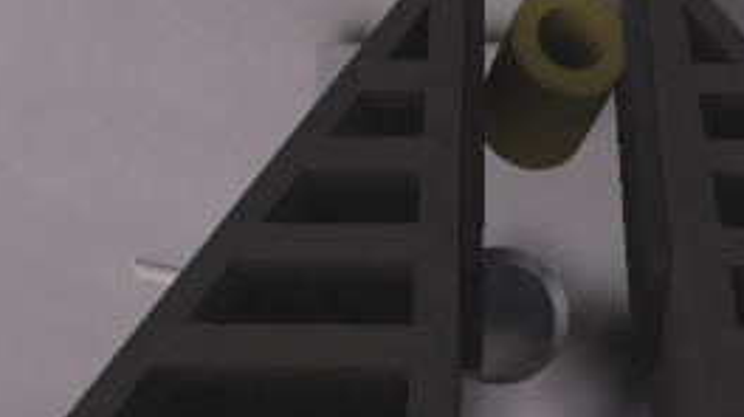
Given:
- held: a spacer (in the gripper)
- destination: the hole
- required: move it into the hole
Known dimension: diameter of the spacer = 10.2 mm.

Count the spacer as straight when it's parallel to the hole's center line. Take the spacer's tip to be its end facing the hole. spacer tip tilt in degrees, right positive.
-12
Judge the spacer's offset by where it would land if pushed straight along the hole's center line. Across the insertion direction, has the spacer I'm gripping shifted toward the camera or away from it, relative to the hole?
It has shifted away from the camera.
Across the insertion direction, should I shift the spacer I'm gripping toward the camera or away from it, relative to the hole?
I should shift it toward the camera.
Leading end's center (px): (530, 116)
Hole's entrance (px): (499, 313)
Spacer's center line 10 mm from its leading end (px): (558, 63)
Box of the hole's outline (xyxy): [442, 258, 555, 372]
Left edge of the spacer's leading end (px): (475, 108)
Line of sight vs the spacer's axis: 30 degrees
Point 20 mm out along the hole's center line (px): (501, 229)
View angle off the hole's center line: 20 degrees
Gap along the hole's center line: 20.9 mm
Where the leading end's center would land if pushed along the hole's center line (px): (525, 213)
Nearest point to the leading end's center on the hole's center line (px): (501, 224)
